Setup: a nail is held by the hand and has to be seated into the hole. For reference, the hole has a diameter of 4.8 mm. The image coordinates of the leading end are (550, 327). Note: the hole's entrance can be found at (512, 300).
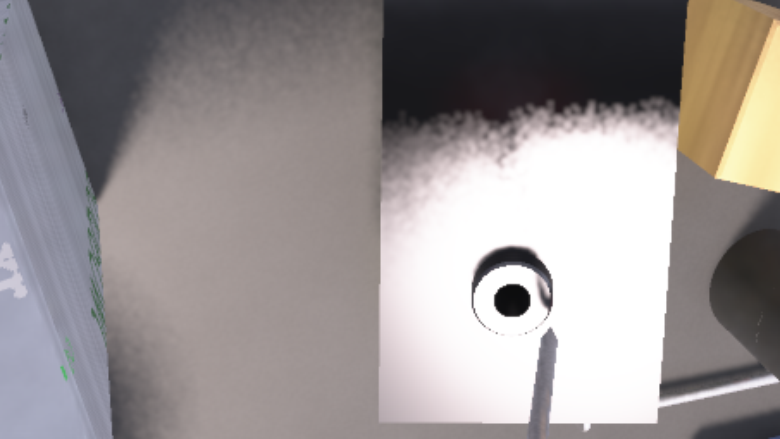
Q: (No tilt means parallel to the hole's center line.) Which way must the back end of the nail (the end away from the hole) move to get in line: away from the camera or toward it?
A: Away from the camera
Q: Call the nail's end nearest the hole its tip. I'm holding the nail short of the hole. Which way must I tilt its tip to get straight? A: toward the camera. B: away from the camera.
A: A
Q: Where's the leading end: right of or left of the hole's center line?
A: right
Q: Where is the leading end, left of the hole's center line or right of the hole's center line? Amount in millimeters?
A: right, 4.7 mm
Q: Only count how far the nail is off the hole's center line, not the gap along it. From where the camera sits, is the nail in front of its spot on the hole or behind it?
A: behind
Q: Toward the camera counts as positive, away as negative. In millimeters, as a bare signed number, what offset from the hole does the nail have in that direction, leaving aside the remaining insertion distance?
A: -2.8
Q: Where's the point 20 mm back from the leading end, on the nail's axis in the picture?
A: (539, 420)
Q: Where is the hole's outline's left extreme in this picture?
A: (493, 301)
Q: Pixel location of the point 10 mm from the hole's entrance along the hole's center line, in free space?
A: (511, 344)
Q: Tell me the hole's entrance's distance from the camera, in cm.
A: 14.8 cm
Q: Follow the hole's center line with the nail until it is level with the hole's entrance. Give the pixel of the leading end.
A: (550, 319)
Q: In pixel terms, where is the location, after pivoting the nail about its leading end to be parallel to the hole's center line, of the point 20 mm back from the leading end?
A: (555, 426)
